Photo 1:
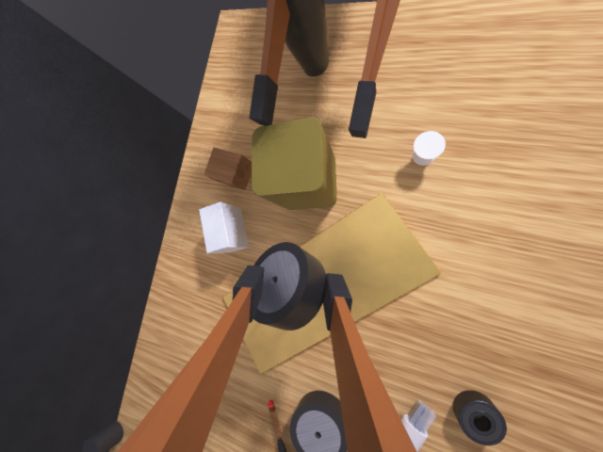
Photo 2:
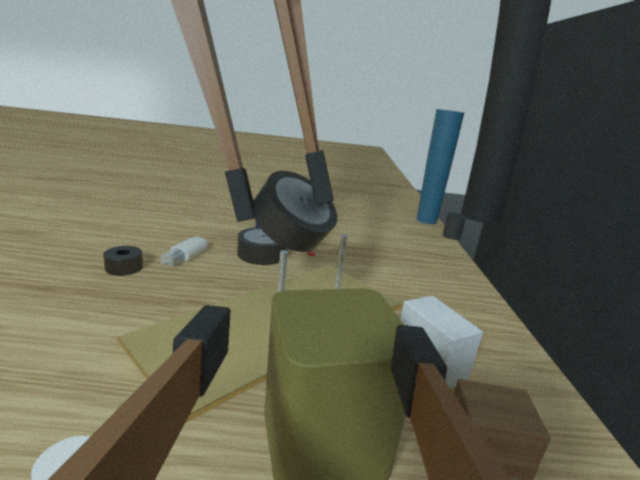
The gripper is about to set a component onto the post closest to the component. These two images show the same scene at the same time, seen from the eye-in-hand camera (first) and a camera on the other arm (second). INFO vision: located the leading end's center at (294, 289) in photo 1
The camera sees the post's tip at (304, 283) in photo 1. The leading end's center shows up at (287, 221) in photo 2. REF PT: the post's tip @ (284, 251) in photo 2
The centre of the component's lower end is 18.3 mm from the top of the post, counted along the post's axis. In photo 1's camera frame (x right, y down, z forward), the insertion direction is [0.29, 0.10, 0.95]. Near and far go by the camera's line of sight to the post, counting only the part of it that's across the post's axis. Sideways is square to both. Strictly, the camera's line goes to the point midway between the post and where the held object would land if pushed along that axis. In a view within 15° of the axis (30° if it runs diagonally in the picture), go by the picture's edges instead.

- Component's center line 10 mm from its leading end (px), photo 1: (283, 284)
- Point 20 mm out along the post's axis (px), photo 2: (286, 219)
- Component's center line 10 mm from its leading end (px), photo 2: (296, 209)
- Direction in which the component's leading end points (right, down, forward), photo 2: [-0.54, 0.62, 0.57]
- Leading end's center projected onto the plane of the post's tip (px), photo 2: (284, 250)
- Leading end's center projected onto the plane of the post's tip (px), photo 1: (303, 285)
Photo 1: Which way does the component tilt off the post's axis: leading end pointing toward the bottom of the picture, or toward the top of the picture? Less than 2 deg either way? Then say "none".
Down
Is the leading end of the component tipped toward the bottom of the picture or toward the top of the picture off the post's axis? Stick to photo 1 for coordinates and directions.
Down
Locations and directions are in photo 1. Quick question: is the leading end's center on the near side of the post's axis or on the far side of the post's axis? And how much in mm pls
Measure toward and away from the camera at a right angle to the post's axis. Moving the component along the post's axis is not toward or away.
1.3 mm to the far side
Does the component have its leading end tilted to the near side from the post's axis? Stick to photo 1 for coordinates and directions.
Yes
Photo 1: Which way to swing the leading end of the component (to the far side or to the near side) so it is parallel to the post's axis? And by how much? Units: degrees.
10 deg to the far side
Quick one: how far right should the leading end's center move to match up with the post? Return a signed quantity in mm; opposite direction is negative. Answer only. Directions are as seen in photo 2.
-0.4
